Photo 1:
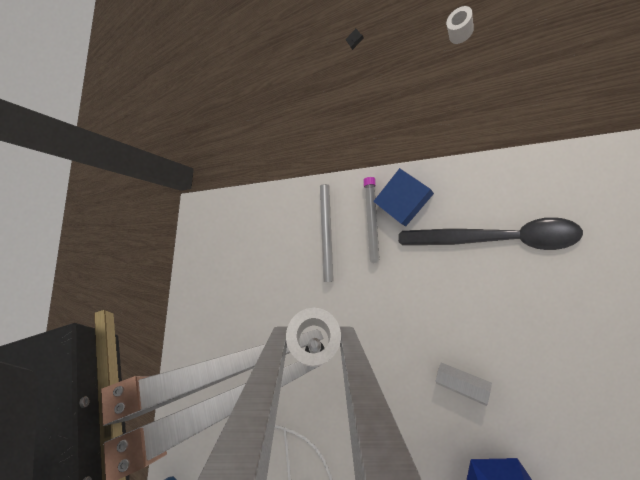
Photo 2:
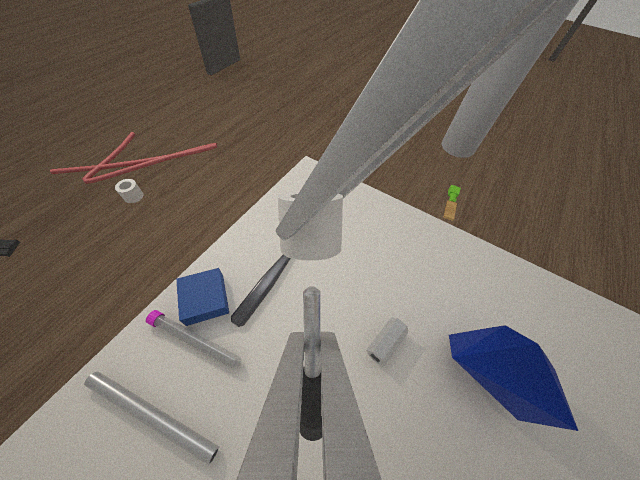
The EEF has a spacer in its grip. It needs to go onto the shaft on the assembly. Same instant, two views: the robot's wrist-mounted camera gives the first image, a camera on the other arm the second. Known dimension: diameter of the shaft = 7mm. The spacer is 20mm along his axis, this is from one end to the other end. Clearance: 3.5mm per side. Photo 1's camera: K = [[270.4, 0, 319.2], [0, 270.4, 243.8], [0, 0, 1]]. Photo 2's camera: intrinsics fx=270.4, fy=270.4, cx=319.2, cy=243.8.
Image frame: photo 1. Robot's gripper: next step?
It's lined up and straight, so push it straight on.
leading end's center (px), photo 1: (313, 340)
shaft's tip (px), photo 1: (314, 344)
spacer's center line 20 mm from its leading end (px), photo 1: (313, 335)
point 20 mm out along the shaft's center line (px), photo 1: (314, 340)
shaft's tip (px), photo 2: (311, 288)
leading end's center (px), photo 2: (311, 249)
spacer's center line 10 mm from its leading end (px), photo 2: (310, 223)
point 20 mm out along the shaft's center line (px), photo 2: (311, 241)
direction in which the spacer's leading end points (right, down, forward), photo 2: [0.00, 0.94, 0.33]
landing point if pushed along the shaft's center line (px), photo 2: (311, 288)
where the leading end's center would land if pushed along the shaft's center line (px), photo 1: (314, 344)
